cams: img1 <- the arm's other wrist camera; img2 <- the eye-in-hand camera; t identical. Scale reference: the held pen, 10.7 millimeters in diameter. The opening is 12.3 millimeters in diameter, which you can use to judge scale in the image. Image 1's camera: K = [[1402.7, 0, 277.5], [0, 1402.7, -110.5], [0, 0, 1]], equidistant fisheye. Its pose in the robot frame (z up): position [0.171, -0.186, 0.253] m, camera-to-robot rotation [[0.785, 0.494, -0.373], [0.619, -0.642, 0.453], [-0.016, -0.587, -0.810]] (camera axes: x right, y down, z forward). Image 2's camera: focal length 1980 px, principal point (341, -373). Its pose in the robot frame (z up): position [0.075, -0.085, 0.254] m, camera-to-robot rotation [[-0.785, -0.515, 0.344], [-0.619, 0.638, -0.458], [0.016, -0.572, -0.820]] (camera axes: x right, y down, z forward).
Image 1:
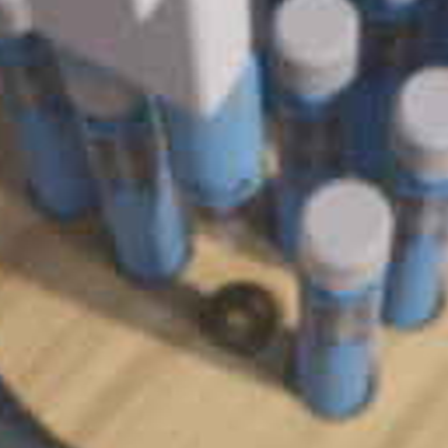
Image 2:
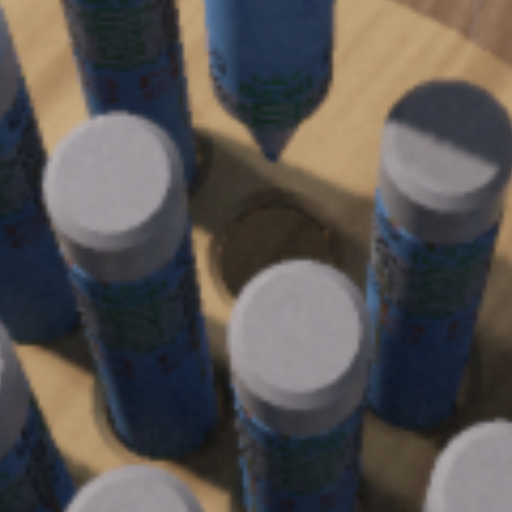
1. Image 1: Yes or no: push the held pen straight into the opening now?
Yes. It's lined up and straight, so slide it straight in.
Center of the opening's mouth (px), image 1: (239, 311)
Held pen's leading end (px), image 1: (230, 243)
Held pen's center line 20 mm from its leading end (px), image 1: (222, 186)
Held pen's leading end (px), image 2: (273, 157)
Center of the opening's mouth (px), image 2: (275, 255)
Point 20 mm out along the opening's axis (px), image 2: (273, 192)
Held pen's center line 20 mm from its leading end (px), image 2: (271, 74)
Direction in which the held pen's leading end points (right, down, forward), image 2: [-0.02, 0.58, 0.82]
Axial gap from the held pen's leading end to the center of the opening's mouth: 29.7 mm
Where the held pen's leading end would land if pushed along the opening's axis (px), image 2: (276, 255)
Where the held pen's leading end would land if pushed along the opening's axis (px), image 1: (239, 311)
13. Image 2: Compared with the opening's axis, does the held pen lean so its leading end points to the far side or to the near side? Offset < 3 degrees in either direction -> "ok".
ok
